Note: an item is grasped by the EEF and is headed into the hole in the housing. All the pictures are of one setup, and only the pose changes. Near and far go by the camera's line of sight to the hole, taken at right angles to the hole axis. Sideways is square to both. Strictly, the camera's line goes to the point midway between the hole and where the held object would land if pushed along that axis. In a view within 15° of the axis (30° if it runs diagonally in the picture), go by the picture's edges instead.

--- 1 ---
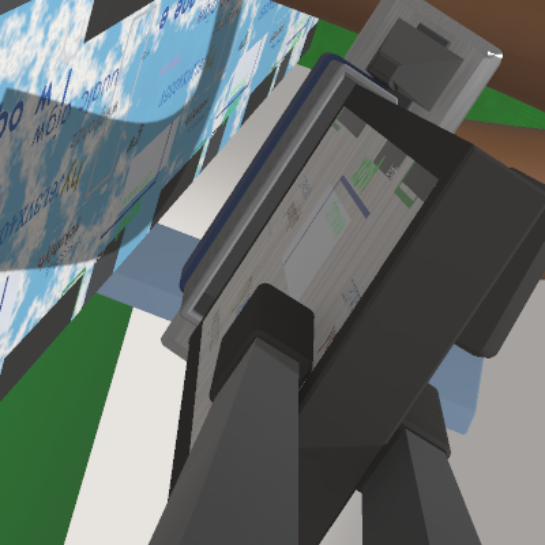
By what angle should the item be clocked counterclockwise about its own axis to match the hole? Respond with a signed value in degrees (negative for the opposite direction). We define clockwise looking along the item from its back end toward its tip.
0.0
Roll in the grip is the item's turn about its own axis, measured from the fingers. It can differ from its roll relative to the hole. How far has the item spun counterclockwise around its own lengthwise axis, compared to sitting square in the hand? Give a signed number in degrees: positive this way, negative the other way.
0.0
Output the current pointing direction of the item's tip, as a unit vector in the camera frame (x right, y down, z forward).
[-0.08, -0.13, 0.99]
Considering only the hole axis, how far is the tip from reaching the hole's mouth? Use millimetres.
Unclear from nearly end-on: probably 17 to 47 mm. A side view would settle it.

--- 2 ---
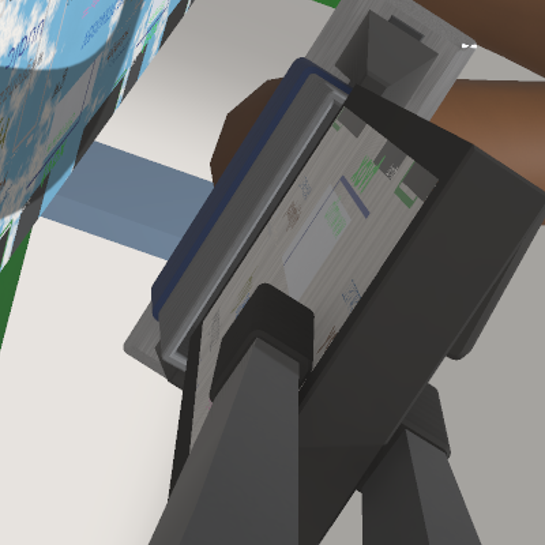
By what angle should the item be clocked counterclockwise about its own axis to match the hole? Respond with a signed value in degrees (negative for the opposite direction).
+1.0
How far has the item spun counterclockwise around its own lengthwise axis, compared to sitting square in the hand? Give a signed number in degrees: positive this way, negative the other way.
0.0
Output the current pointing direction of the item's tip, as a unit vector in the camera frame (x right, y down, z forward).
[-0.08, -0.13, 0.99]
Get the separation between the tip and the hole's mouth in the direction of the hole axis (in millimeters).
5.9 mm

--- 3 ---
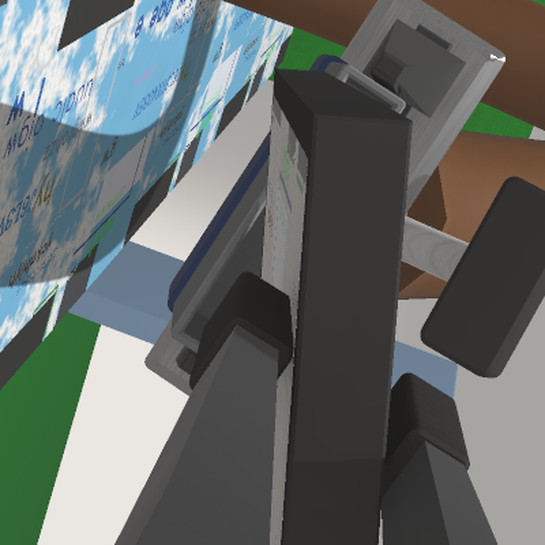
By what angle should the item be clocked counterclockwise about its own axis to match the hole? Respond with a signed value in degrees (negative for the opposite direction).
-29.1
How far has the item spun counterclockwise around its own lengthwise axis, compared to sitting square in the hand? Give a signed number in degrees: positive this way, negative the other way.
+29.1
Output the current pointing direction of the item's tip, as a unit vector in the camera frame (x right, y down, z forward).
[-0.08, -0.13, 0.99]
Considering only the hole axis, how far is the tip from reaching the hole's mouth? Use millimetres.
Unclear from nearly end-on: probably 0 to 24 mm. A side view would settle it.

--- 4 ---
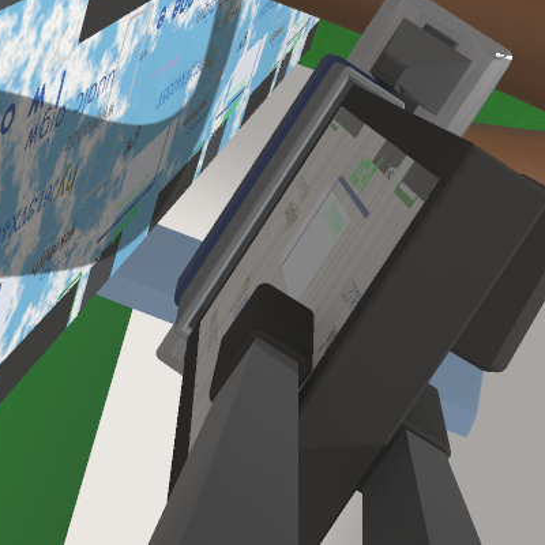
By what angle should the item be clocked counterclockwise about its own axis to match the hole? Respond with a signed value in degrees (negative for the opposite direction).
0.0
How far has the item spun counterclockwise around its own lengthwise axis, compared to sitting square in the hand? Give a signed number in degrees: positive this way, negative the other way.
0.0
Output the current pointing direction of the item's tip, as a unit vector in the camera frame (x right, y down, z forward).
[-0.08, -0.13, 0.99]
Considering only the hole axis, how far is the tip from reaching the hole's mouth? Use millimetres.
Unclear from nearly end-on: probably 1 to 30 mm. A side view would settle it.

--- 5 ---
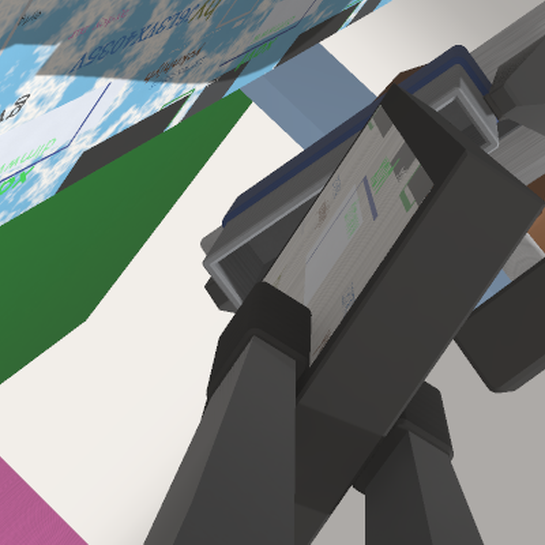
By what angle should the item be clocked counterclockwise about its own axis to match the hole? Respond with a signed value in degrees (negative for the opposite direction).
-20.4
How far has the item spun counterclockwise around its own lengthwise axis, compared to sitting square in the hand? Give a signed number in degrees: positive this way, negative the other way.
-0.2
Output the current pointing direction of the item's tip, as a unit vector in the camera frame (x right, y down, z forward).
[-0.01, -0.13, 0.99]
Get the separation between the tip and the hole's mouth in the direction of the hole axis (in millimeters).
7.0 mm

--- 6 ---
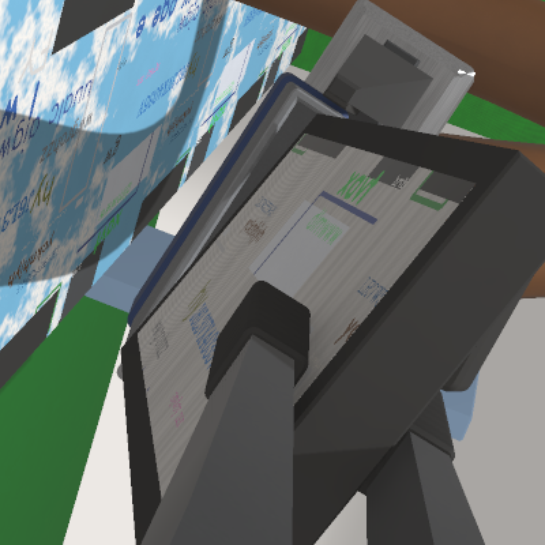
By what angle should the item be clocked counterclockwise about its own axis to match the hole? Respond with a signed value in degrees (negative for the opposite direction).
+7.5
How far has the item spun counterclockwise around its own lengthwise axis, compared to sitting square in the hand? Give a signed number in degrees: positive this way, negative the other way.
-7.3
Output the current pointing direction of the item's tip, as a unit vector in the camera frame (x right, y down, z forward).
[-0.18, -0.08, 0.98]
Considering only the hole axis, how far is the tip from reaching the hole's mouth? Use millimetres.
Unclear from nearly end-on: probably 0 to 28 mm. A side view would settle it.

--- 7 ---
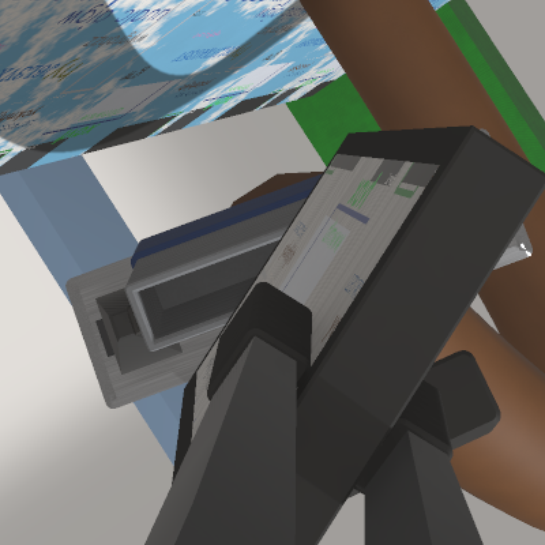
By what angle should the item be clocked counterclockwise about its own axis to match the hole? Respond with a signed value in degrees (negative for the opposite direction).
-37.0
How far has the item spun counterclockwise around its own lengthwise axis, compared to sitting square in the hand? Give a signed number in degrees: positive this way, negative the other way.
-0.1
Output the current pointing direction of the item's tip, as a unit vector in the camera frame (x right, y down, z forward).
[-0.09, -0.03, 1.00]
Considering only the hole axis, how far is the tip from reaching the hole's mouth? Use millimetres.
Unclear from nearly end-on: probably 1 to 30 mm. A side view would settle it.

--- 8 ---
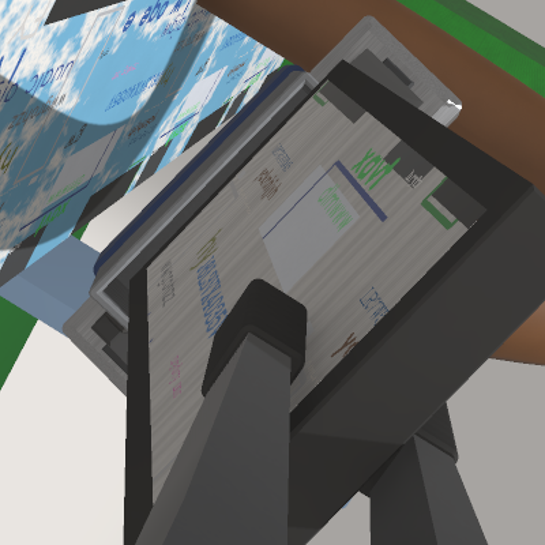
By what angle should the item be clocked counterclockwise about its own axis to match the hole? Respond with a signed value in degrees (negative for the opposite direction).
-0.9
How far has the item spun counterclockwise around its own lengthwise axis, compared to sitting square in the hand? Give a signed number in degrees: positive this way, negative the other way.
-10.8
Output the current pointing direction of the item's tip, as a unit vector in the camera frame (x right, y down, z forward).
[-0.15, -0.20, 0.97]
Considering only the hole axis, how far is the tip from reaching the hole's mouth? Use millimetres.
Unclear from nearly end-on: probably 11 to 40 mm. A side view would settle it.
